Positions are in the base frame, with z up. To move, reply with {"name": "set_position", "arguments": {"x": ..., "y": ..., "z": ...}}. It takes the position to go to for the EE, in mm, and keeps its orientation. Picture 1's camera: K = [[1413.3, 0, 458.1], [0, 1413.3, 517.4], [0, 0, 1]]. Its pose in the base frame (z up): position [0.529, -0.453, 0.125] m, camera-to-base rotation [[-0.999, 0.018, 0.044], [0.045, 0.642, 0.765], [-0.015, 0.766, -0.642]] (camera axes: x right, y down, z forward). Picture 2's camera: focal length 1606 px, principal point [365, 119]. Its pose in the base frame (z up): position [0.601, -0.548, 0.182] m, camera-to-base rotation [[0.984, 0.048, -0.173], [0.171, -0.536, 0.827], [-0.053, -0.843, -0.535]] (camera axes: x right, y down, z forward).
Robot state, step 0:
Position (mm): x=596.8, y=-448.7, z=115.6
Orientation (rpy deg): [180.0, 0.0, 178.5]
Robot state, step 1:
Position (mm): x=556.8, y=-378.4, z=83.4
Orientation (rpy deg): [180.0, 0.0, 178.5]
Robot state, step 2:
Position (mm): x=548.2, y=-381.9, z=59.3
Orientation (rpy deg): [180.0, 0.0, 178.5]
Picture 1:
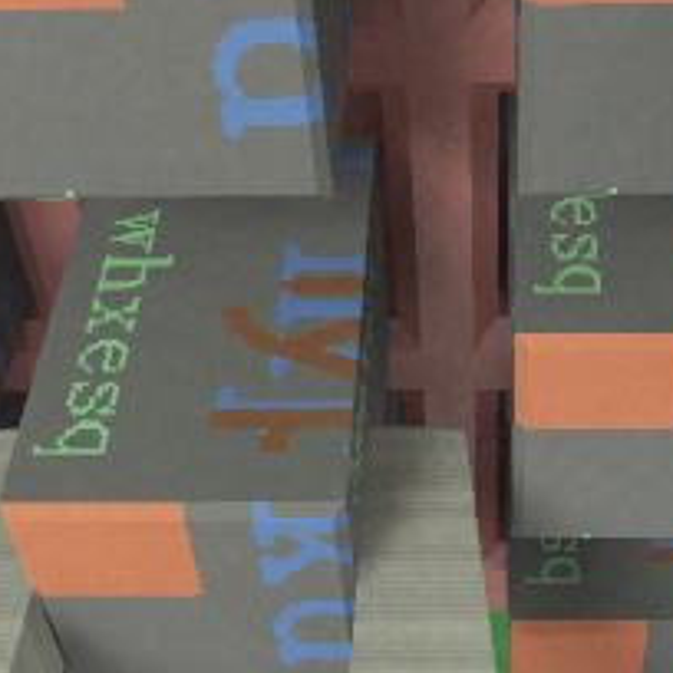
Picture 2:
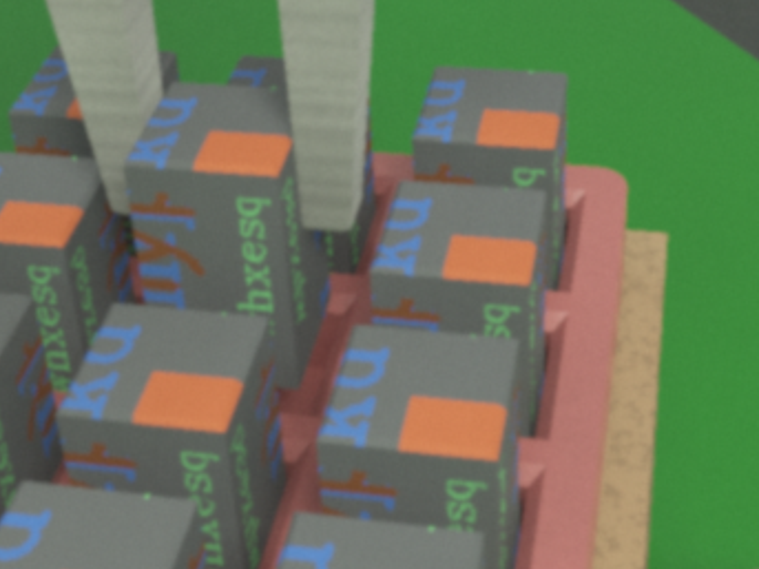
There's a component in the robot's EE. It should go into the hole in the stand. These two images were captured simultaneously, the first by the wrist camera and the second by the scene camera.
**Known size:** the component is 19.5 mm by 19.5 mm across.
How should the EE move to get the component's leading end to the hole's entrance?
{"name": "set_position", "arguments": {"x": 548.7, "y": -382.6, "z": 59.1}}
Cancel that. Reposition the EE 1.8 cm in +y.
{"name": "set_position", "arguments": {"x": 548.2, "y": -363.9, "z": 59.3}}
